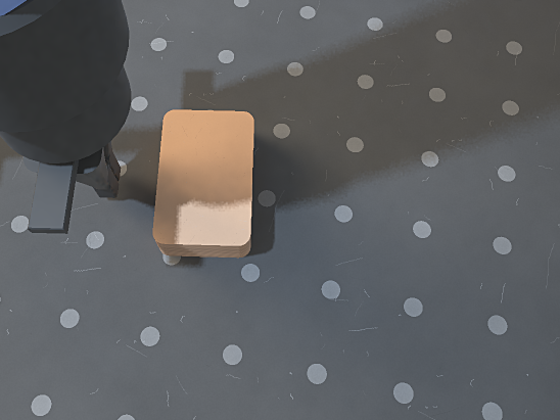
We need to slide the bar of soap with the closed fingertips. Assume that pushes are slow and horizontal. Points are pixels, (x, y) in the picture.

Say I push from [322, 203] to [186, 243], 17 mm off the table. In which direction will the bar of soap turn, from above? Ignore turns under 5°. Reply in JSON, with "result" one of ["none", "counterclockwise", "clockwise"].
{"result": "clockwise"}
